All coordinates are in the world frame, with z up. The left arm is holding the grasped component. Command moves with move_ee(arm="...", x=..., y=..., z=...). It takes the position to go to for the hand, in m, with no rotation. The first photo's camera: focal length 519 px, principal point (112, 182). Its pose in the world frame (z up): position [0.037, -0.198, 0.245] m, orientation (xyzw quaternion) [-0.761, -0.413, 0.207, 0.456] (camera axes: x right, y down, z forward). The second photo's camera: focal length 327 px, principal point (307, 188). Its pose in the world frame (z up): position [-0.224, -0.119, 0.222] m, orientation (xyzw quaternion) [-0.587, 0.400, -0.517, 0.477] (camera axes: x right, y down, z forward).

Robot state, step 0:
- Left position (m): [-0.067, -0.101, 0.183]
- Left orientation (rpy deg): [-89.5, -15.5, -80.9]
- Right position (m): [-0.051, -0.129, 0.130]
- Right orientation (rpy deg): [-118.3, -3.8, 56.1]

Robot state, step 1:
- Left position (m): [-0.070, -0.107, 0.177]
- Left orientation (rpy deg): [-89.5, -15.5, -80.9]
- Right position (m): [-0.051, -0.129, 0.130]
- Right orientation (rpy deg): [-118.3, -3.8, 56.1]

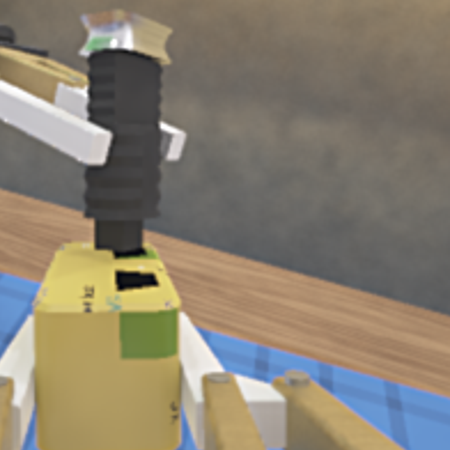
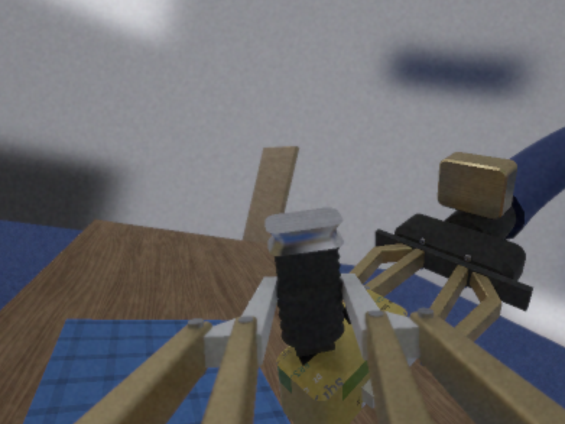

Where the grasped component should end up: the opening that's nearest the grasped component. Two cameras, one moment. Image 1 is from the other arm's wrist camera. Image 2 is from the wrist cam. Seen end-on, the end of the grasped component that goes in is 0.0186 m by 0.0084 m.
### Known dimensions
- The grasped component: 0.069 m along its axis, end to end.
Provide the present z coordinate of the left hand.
0.177 m
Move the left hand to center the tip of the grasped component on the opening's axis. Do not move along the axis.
move_ee(arm="left", x=-0.069, y=-0.105, z=0.177)
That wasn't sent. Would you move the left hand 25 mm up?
move_ee(arm="left", x=-0.070, y=-0.107, z=0.202)
